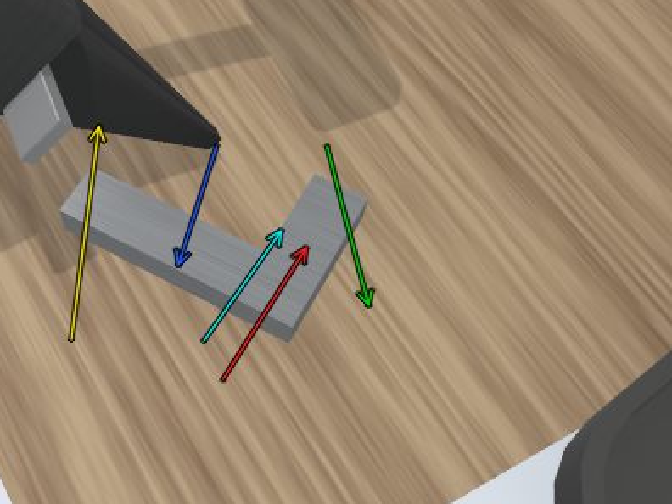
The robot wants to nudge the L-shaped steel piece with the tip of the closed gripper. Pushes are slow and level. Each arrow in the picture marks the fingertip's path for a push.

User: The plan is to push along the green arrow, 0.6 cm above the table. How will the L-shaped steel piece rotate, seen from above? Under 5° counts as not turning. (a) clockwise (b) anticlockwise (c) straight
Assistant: a

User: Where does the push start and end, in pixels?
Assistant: From [326, 145] to [368, 305]
